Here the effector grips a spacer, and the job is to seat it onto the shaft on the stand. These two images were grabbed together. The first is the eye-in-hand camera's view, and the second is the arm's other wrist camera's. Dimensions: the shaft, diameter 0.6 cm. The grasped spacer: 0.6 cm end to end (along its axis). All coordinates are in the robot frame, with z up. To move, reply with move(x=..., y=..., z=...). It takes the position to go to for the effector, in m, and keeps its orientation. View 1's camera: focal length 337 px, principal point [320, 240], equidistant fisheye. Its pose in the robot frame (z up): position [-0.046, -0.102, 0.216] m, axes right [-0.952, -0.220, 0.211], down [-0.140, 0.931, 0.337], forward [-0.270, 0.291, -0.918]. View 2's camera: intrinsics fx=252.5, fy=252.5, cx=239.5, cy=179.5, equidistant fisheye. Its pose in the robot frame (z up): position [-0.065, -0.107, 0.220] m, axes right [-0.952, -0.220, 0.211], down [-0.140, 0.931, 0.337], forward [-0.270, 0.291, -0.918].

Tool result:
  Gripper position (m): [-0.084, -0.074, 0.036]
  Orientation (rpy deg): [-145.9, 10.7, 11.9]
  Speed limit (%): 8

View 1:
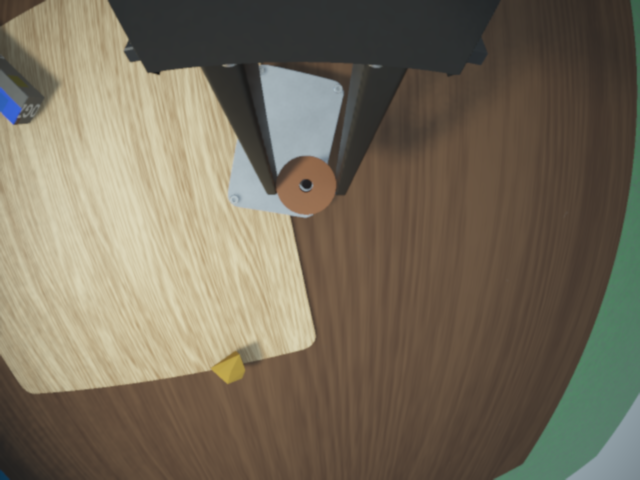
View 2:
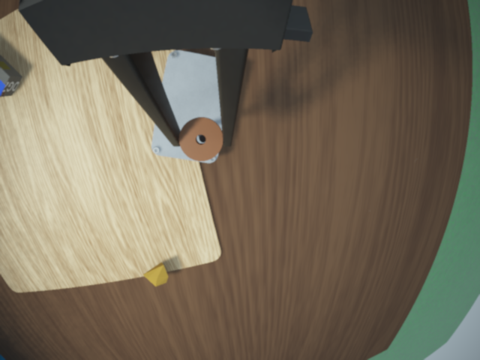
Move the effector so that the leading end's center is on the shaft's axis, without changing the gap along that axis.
move(x=-0.086, y=-0.073, z=0.036)
